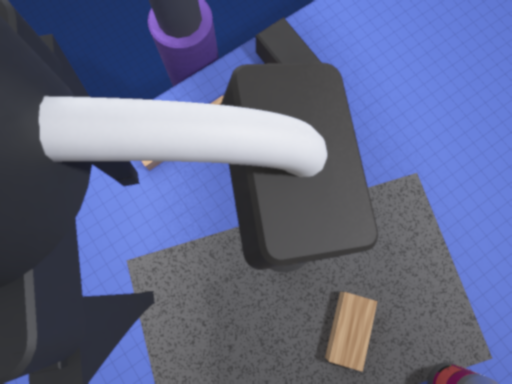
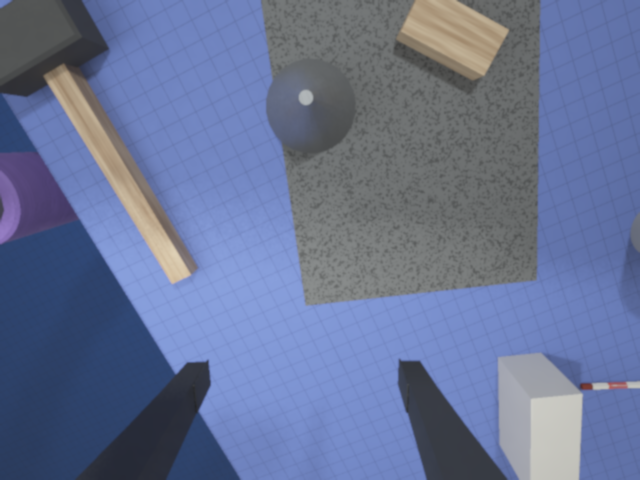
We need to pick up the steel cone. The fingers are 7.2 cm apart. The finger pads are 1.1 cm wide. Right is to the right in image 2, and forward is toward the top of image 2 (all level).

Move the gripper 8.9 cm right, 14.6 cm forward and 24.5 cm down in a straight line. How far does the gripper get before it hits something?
About 28.5 cm
